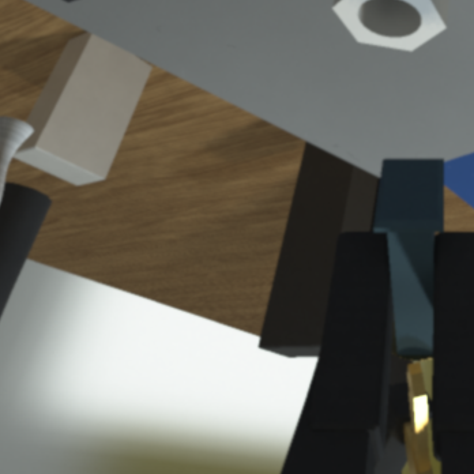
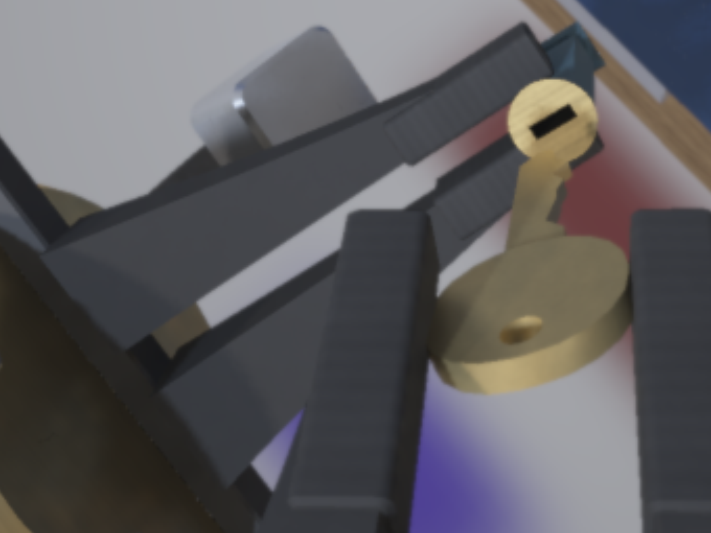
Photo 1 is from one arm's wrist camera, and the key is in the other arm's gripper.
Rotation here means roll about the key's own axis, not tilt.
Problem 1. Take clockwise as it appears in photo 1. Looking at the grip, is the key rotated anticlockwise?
no
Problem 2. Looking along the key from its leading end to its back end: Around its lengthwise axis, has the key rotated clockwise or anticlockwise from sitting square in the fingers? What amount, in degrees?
16 deg clockwise
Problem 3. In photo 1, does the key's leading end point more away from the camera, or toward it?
toward
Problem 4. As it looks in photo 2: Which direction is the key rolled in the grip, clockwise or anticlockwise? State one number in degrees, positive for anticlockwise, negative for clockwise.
+16
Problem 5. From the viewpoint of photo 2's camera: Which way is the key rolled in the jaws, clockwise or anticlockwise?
anticlockwise
